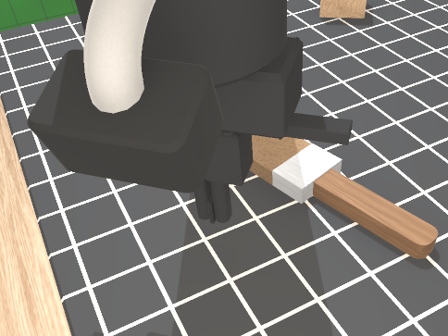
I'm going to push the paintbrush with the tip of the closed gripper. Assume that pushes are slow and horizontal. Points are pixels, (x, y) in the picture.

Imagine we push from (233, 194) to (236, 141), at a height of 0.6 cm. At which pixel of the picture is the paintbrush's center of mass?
(315, 177)

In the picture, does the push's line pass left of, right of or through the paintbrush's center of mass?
Left of it

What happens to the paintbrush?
It slides, and turns clockwise by about 10° (seen from above).
